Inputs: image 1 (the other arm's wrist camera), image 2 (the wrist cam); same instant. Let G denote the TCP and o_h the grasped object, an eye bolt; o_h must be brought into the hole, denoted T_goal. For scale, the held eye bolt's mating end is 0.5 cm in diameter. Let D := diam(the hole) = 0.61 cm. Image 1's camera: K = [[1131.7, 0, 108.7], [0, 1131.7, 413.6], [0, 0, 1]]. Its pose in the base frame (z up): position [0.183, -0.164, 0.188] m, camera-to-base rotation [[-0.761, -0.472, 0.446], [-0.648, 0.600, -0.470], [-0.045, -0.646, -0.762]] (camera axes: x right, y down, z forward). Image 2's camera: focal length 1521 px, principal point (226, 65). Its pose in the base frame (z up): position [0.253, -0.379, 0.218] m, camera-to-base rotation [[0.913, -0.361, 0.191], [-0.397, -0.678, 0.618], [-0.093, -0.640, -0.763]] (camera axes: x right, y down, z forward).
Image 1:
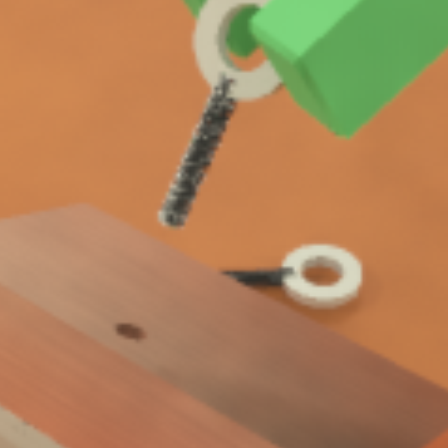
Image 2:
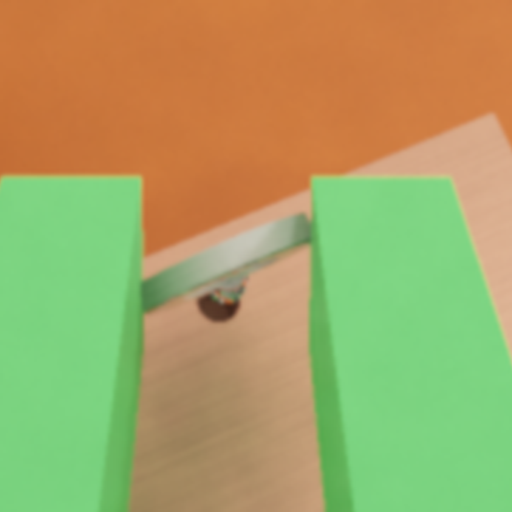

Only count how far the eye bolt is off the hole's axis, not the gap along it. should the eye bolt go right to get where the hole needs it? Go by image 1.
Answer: no

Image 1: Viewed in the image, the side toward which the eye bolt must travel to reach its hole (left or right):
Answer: Left
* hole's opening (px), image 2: (218, 300)
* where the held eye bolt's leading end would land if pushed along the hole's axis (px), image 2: (212, 307)
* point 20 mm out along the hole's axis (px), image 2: (231, 277)
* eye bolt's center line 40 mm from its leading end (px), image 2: (226, 259)
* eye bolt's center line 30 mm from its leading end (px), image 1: (240, 59)

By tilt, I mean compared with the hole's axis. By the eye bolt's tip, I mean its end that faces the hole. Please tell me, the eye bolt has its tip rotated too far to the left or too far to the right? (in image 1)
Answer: Too far to the left.
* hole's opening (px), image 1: (131, 331)

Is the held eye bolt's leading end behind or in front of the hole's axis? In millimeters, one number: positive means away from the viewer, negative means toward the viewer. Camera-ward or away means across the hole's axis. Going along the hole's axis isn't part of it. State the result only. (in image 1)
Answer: -0.1
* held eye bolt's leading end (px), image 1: (169, 222)
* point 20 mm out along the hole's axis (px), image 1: (159, 231)
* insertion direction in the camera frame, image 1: [-0.24, 0.84, 0.49]
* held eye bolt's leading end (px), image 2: (226, 283)
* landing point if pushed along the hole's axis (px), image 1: (138, 333)
